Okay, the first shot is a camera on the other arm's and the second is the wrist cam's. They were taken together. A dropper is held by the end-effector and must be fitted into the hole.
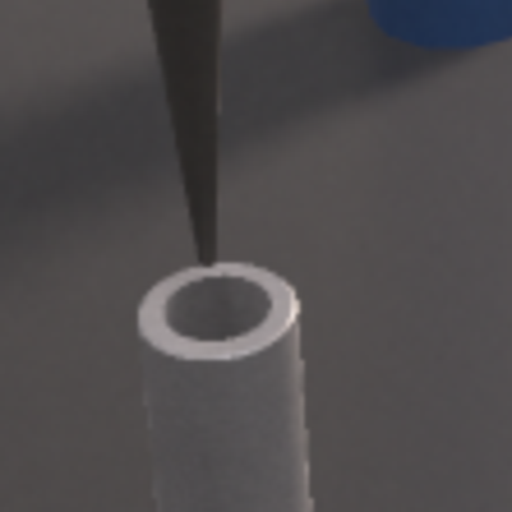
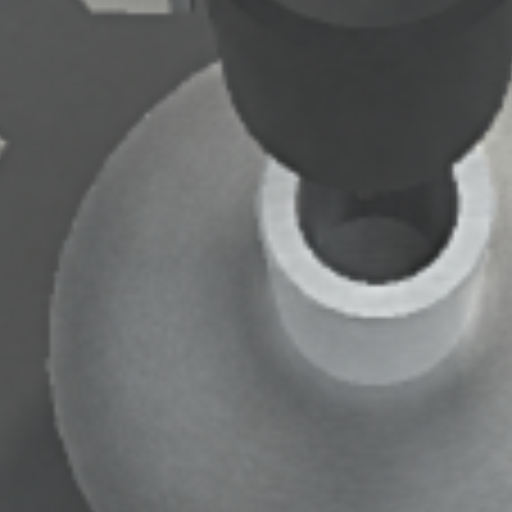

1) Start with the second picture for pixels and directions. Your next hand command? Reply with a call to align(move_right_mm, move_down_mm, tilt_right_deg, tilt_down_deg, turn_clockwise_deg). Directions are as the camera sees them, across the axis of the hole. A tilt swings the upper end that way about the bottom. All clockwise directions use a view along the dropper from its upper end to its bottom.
align(0.6, 0.2, 0, 0, 0)
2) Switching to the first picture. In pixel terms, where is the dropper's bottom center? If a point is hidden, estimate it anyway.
[207, 262]
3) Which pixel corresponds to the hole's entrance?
[217, 307]
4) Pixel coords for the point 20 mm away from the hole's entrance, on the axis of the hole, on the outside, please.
[204, 148]
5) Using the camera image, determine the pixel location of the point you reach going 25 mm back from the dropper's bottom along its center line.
[190, 57]
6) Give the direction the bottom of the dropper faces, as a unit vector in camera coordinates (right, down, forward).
[0.01, 0.89, 0.45]
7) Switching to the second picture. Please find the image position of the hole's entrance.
[377, 202]
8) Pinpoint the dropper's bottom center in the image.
[367, 185]
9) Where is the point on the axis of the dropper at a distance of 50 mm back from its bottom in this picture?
[367, 17]
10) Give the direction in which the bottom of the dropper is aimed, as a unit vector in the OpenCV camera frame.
[0.00, 0.22, 0.98]
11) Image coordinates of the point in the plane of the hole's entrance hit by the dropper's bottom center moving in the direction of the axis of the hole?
[367, 199]
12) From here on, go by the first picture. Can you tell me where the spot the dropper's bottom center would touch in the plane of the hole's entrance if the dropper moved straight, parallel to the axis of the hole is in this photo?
[211, 306]
